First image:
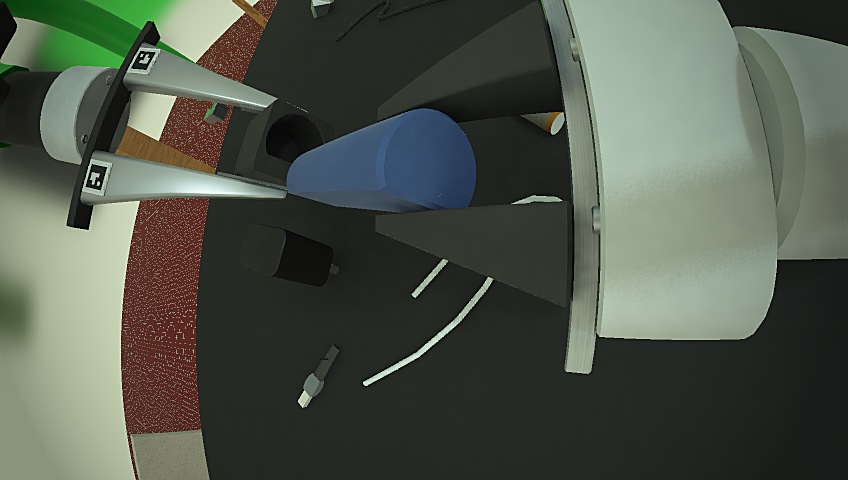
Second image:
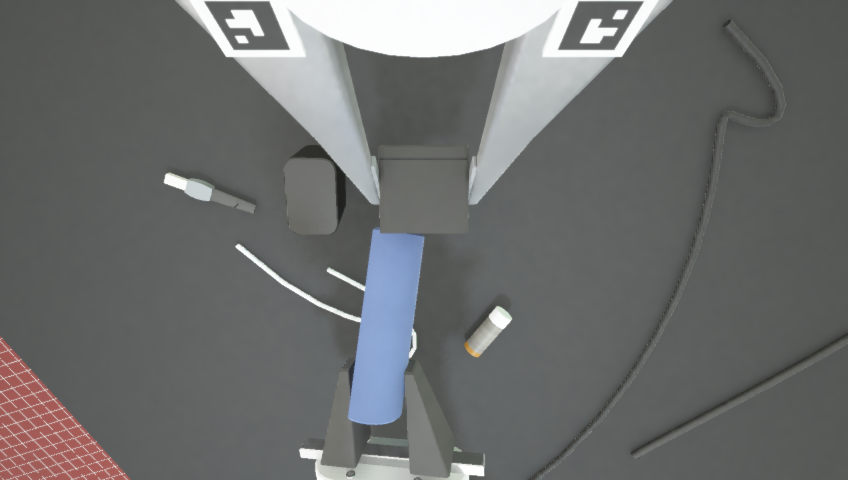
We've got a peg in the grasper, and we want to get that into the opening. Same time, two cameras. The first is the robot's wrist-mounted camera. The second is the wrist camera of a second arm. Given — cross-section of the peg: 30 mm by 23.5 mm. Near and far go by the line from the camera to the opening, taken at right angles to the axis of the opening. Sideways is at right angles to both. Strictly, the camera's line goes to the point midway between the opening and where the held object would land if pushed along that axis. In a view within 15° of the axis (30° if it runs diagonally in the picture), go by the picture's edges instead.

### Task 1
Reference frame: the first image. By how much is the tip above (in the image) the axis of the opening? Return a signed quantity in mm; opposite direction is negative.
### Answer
-20
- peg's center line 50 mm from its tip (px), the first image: (363, 176)
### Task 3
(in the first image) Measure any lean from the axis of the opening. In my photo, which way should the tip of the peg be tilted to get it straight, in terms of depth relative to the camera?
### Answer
Toward the camera
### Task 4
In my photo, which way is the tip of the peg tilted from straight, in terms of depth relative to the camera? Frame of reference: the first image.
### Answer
Away from the camera
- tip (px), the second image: (394, 230)
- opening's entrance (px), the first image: (296, 145)
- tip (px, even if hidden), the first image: (316, 182)
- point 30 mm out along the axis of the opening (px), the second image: (424, 292)
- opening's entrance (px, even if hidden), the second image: (424, 227)
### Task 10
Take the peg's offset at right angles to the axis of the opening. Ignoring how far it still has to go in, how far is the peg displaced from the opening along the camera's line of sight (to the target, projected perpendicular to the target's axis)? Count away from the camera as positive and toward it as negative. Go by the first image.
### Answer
+3 mm
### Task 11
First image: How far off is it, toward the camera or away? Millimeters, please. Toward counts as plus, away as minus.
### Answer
-3 mm
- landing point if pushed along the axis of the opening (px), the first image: (312, 182)
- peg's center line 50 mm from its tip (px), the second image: (380, 334)
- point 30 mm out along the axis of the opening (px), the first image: (331, 130)
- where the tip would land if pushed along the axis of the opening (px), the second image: (393, 223)
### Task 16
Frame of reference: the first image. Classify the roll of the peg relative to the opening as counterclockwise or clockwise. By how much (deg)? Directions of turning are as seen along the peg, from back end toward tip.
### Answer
counterclockwise, 1 degree
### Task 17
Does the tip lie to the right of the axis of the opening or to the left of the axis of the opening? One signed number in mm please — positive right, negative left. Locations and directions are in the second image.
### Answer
-14
